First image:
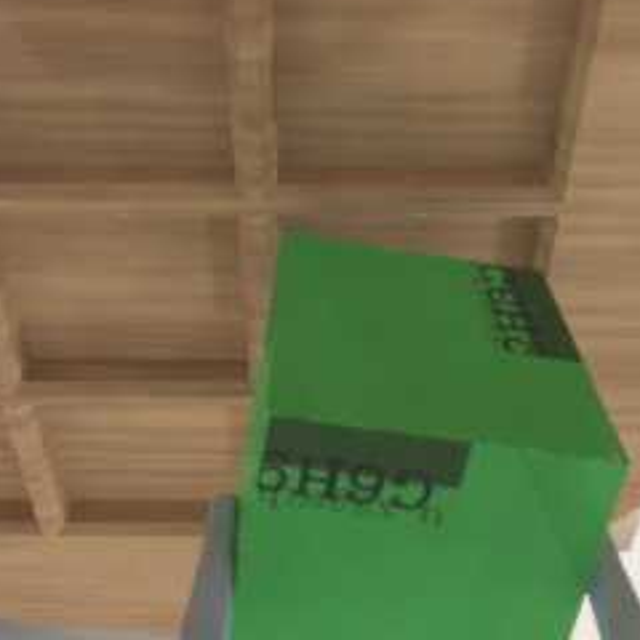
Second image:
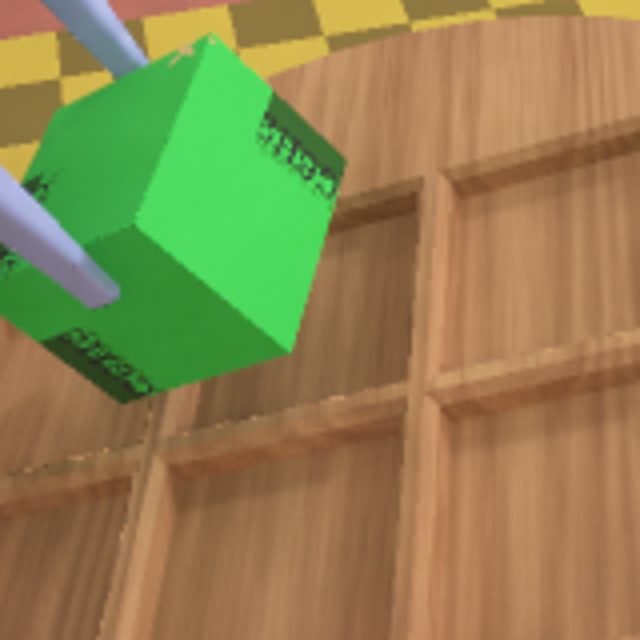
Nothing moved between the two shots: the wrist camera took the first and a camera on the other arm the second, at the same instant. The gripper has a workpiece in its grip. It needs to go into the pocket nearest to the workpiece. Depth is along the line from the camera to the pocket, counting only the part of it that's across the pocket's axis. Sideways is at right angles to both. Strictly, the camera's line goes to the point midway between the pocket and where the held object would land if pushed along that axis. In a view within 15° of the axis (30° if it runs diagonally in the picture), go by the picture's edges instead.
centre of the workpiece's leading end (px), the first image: [387, 361]
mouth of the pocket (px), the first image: [404, 314]
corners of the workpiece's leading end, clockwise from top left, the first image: [281, 232], [541, 270], [483, 477], [244, 445]
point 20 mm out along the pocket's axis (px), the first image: [415, 415]
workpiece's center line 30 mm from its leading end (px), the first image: [406, 522]
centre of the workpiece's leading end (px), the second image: [235, 281]
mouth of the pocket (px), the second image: [295, 302]
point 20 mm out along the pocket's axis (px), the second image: [246, 235]
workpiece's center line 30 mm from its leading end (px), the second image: [122, 186]
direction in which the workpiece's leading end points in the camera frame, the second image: [0.63, 0.62, 0.47]
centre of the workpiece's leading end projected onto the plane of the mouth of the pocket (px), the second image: [269, 326]
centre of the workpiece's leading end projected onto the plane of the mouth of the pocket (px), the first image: [382, 295]
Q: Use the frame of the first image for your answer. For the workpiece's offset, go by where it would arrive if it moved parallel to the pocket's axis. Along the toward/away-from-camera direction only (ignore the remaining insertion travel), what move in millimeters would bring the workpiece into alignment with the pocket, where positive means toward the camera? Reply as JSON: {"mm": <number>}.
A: {"mm": -5.6}
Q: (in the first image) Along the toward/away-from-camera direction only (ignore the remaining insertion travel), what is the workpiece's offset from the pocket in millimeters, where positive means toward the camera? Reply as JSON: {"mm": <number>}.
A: {"mm": 5.6}
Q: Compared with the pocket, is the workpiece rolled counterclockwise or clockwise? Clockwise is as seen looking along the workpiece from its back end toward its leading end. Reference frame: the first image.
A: clockwise
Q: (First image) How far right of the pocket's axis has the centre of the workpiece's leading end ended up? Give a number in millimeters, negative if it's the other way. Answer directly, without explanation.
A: -3.8
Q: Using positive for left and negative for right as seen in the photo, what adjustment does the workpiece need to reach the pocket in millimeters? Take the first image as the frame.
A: -3.8 mm
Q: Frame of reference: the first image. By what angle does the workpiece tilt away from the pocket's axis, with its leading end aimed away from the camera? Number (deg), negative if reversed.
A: 13.6
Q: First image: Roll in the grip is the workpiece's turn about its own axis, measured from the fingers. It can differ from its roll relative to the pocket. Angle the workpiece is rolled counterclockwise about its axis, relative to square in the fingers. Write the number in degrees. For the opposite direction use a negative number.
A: -9.5
